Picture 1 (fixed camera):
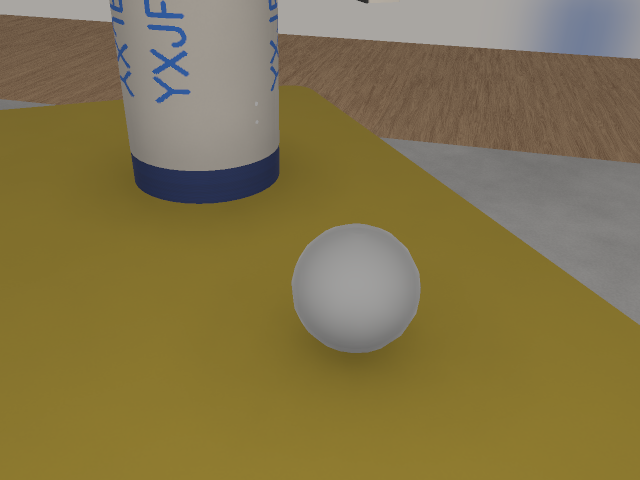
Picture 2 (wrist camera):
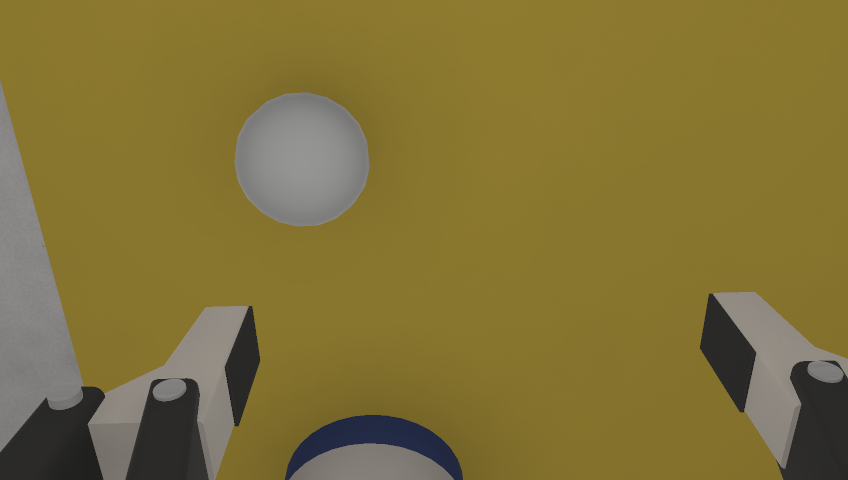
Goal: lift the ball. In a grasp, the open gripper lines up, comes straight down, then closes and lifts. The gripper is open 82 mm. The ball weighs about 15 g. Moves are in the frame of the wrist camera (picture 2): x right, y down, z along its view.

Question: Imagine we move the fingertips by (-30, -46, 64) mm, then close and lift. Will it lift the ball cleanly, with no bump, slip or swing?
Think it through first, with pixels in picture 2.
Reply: Open fingertips: (201, 135) and (503, 127)
Their height above the table: 16 mm
Way in: clear.
The fingers overlap it by 20 mm from their tips.
Width at the pads: 35 mm
Once gripped, the pads press on it head-on.
Weight: about 15 g
Center of mass: (303, 160), 7 mm horizontally from the middle of where it's gripped
The pads can hold that.
Answer: Yes

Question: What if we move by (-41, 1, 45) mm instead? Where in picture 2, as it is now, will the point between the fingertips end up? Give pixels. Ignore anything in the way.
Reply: (297, 310)

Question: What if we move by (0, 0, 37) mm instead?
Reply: (468, 308)

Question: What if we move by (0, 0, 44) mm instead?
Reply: (466, 305)

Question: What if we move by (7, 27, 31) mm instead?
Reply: (500, 431)

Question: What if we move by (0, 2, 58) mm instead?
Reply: (463, 307)

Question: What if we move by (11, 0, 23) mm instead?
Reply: (522, 315)

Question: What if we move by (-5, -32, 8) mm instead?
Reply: (450, 156)

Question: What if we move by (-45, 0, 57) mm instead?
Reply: (292, 300)
